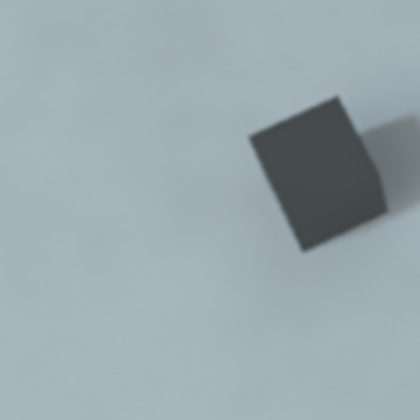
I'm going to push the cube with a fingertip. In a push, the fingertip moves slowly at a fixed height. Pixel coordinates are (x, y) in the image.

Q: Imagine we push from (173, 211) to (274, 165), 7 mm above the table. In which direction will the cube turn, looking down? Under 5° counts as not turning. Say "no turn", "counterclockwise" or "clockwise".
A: clockwise
